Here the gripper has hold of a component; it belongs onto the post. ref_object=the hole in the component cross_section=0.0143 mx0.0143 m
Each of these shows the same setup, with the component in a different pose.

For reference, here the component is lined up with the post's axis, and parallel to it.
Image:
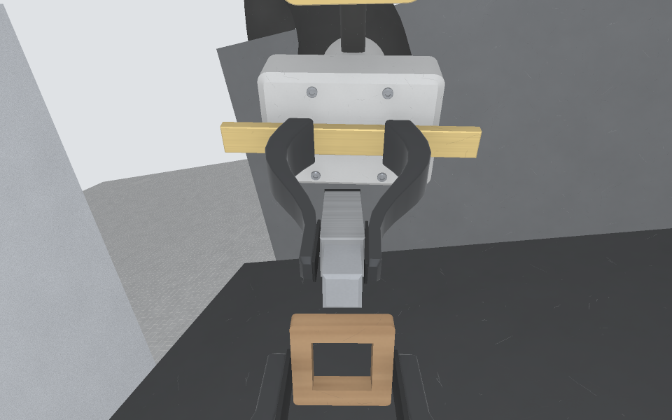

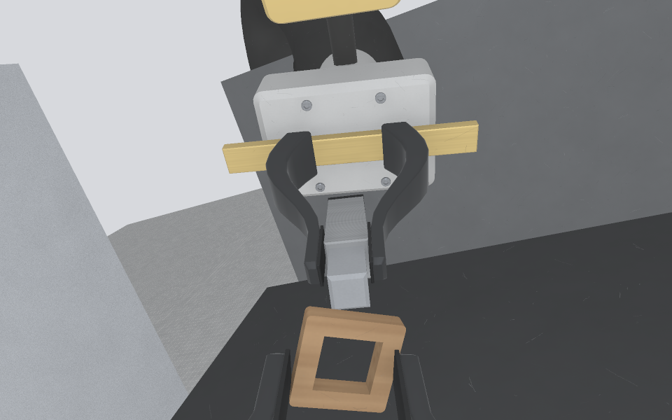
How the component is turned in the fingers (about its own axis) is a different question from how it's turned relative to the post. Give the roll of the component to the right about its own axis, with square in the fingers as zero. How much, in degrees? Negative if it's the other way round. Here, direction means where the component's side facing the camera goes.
11.9
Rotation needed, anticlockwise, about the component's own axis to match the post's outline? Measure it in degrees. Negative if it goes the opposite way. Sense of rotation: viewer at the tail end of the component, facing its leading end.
18.9

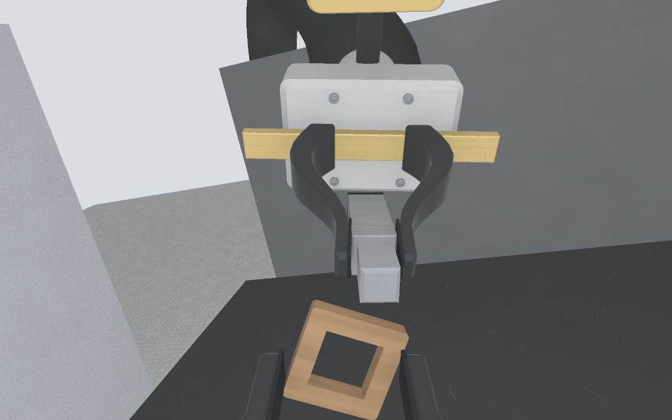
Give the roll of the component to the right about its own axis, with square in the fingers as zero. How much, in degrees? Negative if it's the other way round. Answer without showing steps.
19.1
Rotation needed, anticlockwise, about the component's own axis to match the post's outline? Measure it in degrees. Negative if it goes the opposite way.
19.4

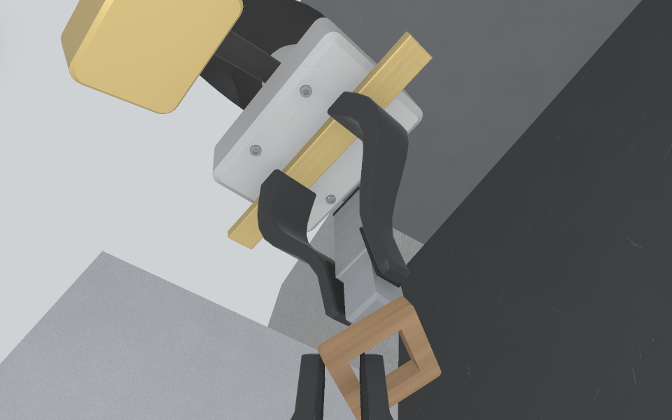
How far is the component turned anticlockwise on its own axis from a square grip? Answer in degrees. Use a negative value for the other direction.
23.8
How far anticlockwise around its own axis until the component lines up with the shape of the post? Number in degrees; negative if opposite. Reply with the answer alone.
26.0

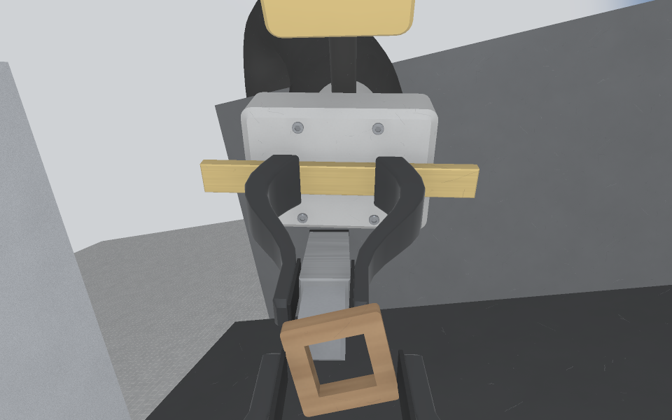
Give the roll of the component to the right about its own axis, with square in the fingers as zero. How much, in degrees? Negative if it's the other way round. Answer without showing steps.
-13.5
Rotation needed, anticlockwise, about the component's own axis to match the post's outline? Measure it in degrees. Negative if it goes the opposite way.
-13.5

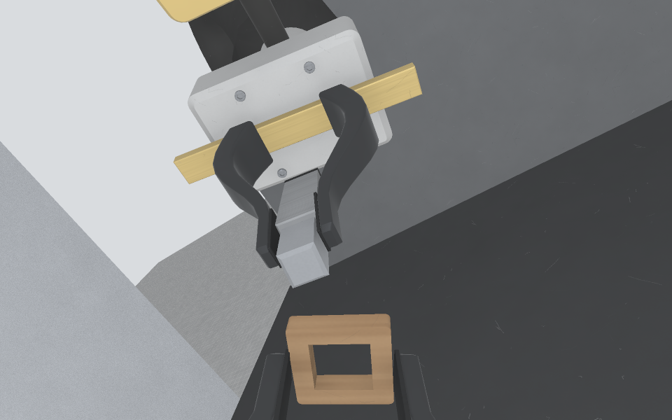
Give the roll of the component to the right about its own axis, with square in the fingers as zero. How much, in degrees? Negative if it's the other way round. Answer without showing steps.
-4.7
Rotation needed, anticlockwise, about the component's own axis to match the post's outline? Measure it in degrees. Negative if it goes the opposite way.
17.0

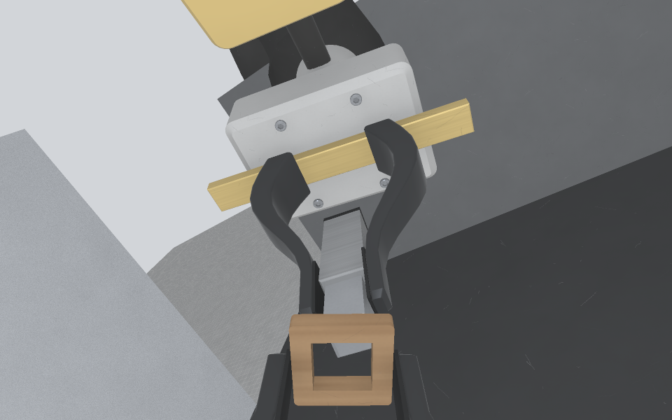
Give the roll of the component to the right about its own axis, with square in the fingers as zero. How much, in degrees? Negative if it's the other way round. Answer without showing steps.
-0.8
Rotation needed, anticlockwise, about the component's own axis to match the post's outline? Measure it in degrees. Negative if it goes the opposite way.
19.0

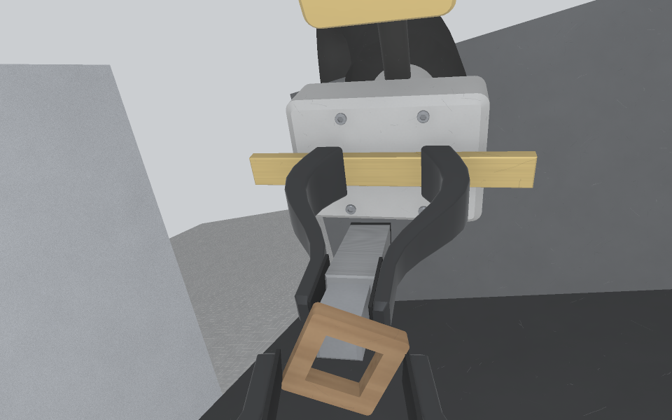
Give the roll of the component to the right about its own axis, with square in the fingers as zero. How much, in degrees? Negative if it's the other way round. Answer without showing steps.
21.8
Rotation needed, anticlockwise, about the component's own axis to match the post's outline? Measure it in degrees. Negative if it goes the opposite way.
25.7
